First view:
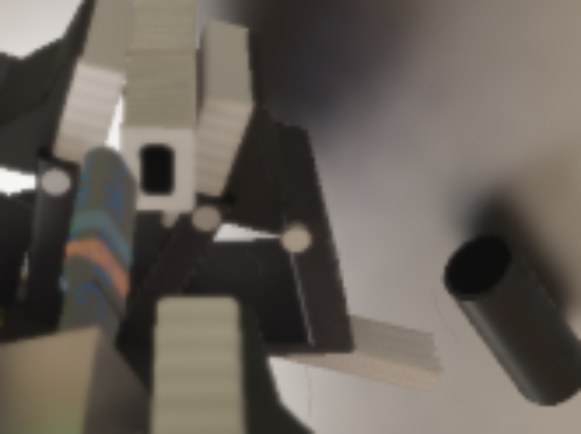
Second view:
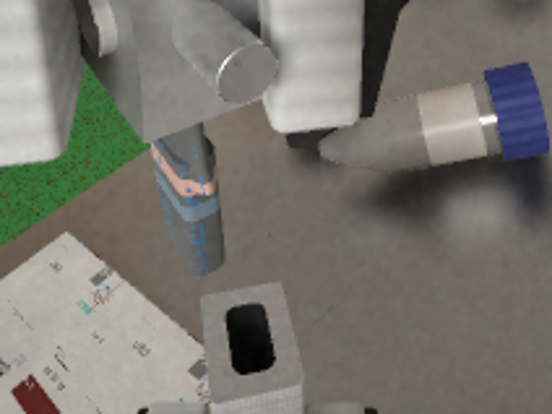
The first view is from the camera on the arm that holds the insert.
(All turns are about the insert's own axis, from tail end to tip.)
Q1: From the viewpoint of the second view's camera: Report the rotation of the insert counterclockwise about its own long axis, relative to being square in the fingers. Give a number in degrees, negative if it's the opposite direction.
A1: 21
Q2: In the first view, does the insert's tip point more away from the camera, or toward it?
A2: away
